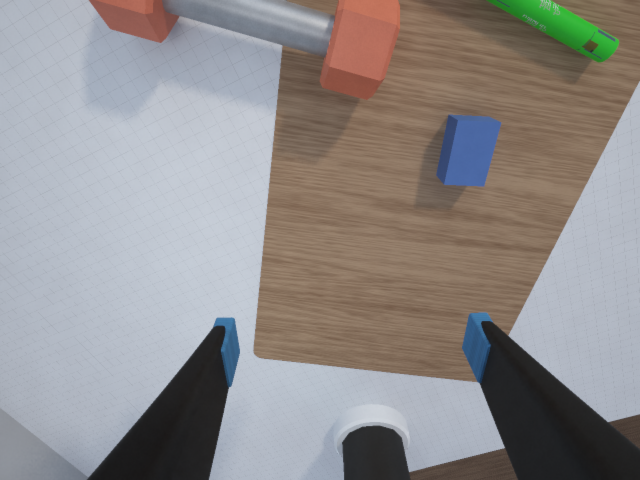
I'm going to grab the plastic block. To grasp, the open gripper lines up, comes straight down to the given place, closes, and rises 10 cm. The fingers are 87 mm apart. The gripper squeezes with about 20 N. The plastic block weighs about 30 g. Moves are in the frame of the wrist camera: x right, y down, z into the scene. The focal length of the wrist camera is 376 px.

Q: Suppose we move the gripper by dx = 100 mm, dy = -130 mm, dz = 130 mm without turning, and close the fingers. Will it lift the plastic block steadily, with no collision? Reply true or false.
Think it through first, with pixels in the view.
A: Open fingertips: (413, 112) and (533, 110)
Their height above the table: 9 mm
Way in: clear.
The fingers overlap it by 13 mm from their tips.
Width at the pads: 30 mm
Once gripped, the pads press on it head-on.
Weight: about 30 g
Center of mass: (466, 150), 23 mm horizontally from the middle of where it's gripped
The pads can hold that.
Answer: true

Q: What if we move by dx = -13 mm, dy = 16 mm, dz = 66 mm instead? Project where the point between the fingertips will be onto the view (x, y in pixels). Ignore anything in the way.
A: (318, 332)

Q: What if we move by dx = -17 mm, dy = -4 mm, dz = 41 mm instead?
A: (309, 303)

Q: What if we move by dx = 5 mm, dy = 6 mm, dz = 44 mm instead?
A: (353, 324)

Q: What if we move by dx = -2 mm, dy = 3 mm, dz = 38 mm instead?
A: (340, 319)

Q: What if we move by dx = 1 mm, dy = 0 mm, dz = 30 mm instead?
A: (346, 316)

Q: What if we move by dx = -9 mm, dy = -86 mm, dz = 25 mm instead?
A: (327, 127)

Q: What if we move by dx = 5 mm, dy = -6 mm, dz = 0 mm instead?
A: (363, 316)

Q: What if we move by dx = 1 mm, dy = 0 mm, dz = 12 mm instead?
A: (351, 325)
